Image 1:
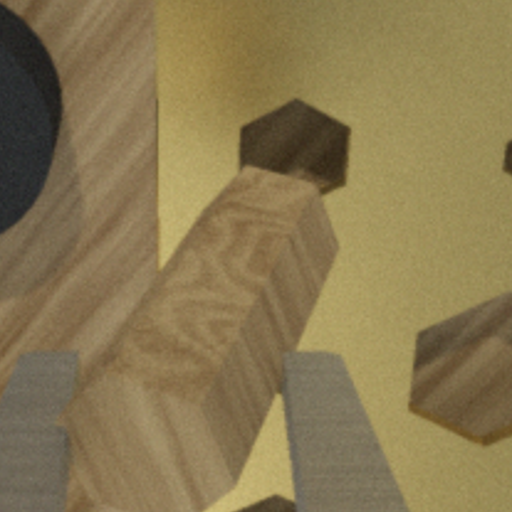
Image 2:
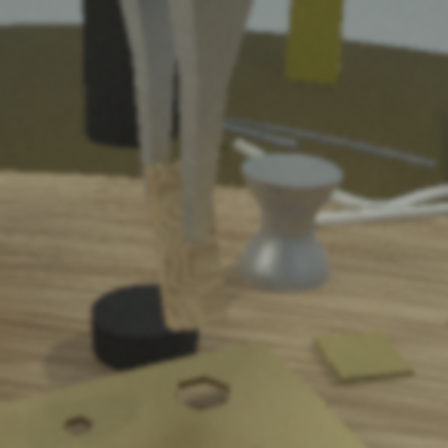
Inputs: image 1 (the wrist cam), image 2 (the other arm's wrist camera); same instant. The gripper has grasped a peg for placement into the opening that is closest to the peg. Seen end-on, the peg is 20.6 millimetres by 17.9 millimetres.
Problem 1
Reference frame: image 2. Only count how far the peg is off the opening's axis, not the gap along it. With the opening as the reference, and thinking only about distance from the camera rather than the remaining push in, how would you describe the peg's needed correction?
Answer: Closer to the camera
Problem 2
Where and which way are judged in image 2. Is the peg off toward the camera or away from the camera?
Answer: away from the camera
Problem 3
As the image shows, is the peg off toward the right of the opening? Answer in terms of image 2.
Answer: No
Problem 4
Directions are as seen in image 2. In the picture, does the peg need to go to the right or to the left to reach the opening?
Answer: It needs to go to the right.
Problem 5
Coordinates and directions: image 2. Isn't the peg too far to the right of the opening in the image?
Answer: No
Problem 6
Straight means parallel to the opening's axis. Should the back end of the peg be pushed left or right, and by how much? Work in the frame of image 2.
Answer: Right, 9°
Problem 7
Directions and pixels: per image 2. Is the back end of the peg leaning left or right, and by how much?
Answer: Left, 9°
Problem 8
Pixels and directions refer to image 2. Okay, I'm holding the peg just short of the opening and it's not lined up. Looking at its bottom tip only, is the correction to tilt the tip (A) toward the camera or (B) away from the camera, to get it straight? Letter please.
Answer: B
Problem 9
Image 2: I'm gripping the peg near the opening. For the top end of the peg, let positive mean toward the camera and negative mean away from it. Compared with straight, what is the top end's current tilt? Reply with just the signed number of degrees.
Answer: -17
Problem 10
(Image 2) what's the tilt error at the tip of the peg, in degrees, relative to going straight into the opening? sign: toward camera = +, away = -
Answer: +17°
